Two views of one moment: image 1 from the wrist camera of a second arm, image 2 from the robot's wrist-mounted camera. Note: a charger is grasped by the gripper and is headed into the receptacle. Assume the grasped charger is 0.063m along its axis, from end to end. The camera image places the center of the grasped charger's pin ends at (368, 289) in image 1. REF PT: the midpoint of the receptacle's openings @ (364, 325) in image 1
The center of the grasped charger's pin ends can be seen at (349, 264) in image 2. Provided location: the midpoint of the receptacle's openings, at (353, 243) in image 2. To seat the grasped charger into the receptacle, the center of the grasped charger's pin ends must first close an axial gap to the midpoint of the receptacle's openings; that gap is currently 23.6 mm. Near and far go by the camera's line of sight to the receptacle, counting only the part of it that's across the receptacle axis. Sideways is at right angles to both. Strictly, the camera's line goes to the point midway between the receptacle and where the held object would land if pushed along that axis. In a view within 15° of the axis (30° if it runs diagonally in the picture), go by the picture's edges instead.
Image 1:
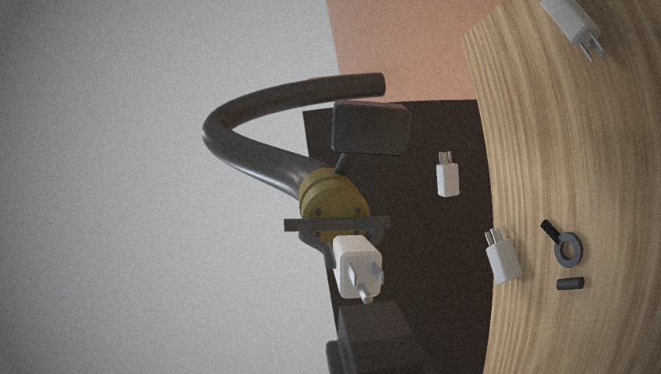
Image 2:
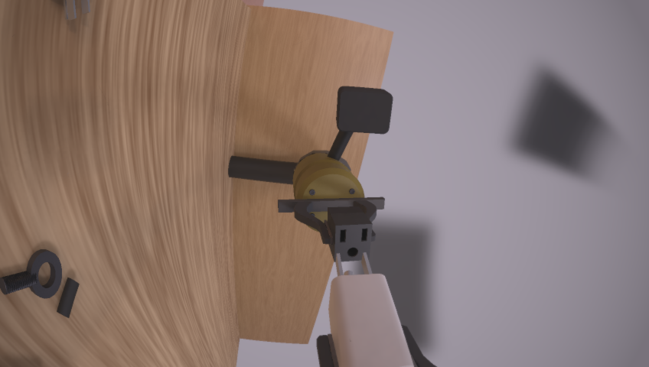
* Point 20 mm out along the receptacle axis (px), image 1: (354, 296)
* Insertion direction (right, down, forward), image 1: [0.13, 0.26, -0.96]
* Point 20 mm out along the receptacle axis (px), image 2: (362, 261)
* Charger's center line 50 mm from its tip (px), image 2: (368, 356)
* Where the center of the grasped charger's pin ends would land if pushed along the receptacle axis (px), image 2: (340, 243)
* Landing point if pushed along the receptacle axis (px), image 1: (383, 322)

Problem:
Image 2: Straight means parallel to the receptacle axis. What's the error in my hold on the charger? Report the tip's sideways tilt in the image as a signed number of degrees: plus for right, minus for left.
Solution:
8°

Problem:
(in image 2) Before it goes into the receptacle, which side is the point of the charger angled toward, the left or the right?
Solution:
It's angled toward the right.

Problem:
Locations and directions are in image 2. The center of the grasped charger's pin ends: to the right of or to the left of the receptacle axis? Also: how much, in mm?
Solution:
Left, 6.6 mm

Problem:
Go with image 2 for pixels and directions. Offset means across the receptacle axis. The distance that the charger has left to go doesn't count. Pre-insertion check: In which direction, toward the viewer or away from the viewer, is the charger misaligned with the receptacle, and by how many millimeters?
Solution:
Toward the viewer, 3.8 mm

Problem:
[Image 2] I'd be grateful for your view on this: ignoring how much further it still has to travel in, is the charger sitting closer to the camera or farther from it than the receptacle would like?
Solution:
closer

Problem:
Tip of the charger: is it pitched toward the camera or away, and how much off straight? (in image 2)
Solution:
Toward, 10°
